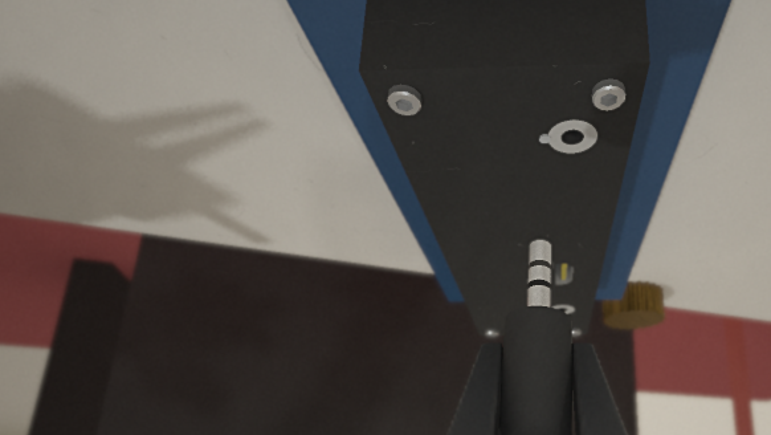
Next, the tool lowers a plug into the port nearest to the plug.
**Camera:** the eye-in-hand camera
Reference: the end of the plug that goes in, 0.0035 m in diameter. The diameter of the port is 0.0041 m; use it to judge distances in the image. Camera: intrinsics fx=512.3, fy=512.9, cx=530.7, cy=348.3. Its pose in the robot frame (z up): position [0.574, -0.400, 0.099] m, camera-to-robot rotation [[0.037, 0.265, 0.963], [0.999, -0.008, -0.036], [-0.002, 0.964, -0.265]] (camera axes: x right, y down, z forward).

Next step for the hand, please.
Swing the plug's tail end 8° further from the camera, pivoting on its tip. Shift the plug 6 mm to the right and 3 mm further from the camera. Then slide it straight in.
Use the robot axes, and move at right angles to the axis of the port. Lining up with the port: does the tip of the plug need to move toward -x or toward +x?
+x
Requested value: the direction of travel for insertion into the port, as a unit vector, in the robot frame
[0.00, 0.00, -1.00]
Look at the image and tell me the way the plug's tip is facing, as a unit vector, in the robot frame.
[0.14, 0.02, -0.99]
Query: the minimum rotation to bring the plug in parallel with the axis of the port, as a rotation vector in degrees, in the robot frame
[-1, 8, 0]
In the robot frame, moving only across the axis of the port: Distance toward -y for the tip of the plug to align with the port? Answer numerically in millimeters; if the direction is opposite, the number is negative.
-6
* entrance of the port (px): (572, 137)
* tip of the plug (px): (540, 243)
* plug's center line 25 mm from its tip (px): (536, 391)
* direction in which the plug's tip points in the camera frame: [0.03, -0.92, 0.40]
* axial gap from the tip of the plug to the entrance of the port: 22 mm
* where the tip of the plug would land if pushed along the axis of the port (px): (540, 127)
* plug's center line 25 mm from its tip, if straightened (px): (540, 397)
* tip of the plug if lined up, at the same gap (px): (574, 251)
